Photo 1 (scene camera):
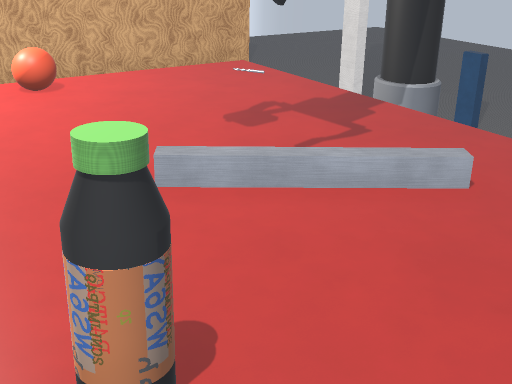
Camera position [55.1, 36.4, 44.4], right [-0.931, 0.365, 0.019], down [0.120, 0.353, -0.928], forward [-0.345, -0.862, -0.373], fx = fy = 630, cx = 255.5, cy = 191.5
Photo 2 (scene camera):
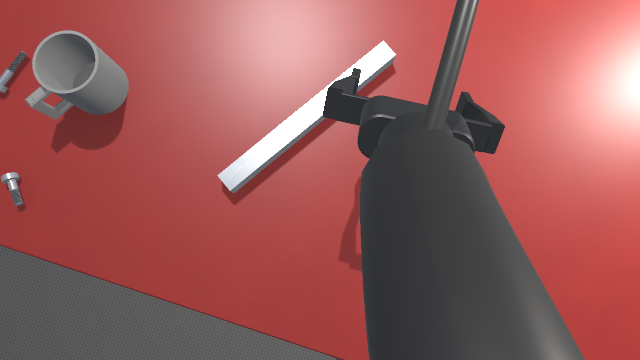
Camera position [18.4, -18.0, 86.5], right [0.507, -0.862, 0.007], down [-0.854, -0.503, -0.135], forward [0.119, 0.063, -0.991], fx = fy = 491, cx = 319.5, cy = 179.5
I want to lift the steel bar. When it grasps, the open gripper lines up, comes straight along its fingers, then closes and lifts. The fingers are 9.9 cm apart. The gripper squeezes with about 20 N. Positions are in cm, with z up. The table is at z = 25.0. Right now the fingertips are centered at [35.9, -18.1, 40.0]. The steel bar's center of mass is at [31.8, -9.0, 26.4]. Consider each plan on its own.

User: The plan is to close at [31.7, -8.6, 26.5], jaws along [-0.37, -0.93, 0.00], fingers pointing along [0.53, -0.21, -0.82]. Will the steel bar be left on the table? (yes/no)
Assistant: no

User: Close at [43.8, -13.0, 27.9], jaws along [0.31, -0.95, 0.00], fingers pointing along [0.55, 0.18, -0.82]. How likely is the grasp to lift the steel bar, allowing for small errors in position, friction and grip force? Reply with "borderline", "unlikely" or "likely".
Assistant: unlikely

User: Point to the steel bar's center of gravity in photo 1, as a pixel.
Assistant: [312, 167]

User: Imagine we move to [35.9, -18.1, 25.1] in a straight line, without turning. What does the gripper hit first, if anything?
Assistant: The table

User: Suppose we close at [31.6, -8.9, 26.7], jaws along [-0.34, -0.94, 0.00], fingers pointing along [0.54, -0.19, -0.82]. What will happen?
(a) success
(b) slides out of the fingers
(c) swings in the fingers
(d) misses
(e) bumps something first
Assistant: a
